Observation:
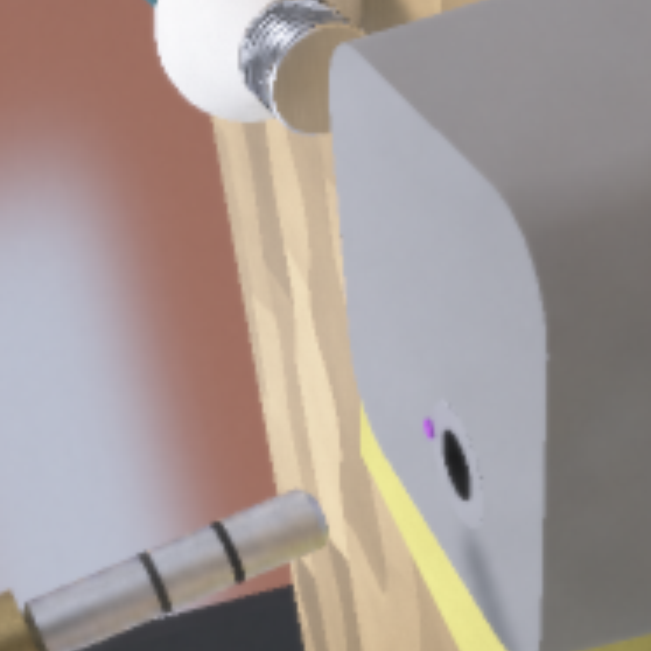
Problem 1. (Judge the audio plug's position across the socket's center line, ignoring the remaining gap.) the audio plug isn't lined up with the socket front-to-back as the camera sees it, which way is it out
back, away from the camera

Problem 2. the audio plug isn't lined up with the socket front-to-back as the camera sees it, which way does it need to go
forward, toward the camera

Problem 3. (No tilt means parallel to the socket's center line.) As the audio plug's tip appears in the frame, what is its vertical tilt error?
Tip tilted up

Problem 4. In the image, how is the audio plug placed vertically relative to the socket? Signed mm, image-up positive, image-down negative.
-1 mm

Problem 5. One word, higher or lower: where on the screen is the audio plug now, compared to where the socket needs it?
lower

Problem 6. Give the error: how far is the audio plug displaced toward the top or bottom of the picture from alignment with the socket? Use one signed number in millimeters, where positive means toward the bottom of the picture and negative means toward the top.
+1 mm
